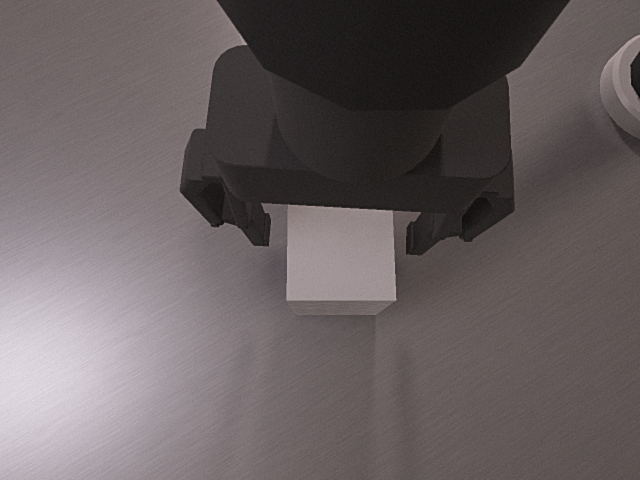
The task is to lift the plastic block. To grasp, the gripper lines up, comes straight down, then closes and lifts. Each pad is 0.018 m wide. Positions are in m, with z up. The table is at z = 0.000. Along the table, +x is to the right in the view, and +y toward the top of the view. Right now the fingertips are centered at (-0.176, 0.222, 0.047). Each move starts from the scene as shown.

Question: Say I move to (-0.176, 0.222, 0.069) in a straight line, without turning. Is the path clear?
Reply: Yes

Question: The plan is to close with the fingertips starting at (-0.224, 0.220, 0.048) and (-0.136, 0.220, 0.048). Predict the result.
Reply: It's held firmly, and lifts cleanly.

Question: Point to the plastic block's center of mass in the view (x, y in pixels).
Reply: (337, 239)

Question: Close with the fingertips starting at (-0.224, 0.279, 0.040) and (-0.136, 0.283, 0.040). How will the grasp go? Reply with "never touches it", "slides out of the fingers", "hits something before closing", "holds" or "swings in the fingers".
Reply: never touches it

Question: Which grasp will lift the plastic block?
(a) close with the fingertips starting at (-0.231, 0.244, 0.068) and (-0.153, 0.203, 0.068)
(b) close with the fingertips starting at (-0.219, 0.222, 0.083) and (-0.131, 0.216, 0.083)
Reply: (b)

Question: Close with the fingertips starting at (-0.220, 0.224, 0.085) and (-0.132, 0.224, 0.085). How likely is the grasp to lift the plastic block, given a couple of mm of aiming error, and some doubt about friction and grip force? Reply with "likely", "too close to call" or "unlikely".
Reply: likely

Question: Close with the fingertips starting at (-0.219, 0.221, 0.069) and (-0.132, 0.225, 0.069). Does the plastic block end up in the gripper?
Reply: Yes.

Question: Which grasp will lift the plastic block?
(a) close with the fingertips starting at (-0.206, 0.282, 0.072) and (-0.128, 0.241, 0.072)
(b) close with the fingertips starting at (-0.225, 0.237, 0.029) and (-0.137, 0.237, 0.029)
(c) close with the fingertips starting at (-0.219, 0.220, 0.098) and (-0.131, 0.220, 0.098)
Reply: (b)

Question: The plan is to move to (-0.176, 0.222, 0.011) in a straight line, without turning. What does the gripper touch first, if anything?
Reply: Nothing

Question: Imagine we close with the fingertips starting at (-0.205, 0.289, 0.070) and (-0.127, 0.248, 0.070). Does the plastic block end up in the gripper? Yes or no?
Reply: No

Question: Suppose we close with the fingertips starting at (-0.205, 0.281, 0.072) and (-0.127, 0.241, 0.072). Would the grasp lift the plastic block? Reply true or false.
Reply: false

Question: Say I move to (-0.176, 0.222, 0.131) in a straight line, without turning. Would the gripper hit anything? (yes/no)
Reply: no

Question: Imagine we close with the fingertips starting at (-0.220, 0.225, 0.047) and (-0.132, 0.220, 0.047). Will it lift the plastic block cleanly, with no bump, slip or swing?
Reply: Yes
